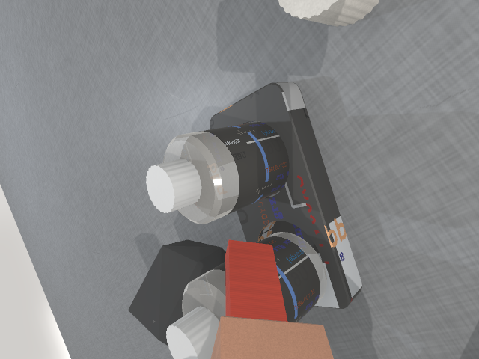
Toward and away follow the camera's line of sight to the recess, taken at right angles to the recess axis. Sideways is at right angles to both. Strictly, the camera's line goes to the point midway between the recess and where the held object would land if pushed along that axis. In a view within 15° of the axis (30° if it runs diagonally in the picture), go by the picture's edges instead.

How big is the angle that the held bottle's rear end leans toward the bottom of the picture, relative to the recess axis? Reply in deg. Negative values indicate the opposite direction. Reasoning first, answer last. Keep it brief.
Leading end at [294, 266]
50 mm back along its center line: [215, 326]
If it were straight, that would be at [215, 326]
The difference has a component of 0.0 px toward the bottom of the picture
At about 2.97 px/mm, that's 0.0 / 2.97 = 0.0 mm
Its rear end leans asin(0.0 / 50) = 0° that way
=> 0
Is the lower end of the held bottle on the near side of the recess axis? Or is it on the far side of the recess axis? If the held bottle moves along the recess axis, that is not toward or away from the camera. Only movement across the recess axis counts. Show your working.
Leading end at [294, 266], recess at [287, 258]
Gap along the axis ≈ 1.4 mm
Pushed straight in, it lands at [295, 265]
Its miss has a component of 2.3 px to the near side
Scale that way ≈ 1.5 px/mm
Offset = 2.3 / 1.5 = 1.5 mm
=> near side
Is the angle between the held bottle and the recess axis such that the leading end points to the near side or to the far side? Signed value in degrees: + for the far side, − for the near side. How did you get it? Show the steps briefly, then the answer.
If it were straight, the held bottle would be seen about 45° from end-on
It's seen about 45° from end-on
Its rear end leans 45 - 45 = 0°
=> 0
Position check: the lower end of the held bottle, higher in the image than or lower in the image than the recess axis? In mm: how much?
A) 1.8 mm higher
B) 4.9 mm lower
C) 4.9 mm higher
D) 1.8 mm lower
B
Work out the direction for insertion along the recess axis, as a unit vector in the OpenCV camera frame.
[0.68, -0.23, 0.69]
